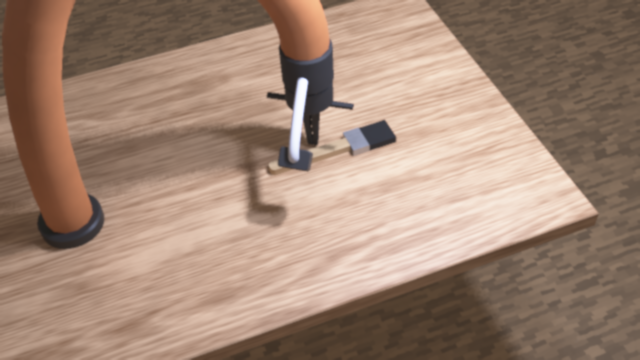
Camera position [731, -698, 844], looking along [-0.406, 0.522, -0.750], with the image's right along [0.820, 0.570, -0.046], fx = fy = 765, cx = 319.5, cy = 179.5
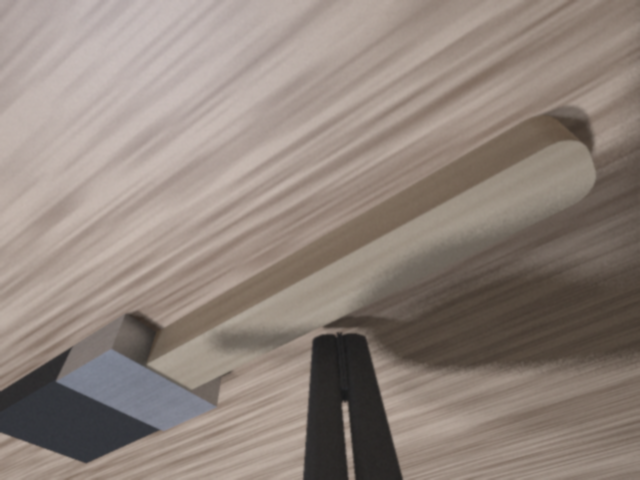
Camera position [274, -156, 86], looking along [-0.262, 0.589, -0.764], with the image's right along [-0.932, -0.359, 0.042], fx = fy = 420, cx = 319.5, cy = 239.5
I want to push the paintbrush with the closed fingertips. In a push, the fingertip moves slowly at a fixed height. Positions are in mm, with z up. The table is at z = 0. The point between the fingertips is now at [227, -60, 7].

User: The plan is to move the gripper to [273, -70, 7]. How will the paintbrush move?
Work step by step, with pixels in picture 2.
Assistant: The push goes from [338, 339] to [191, 284].
In picture 2, it goes mostly left.
The center of mass is at [191, 351].
The push's line passes above the center of mass.
Pushing left, above the center of mass, turns it counterclockwise.
Answer: It slides, and turns counterclockwise by about 25° (seen from above).
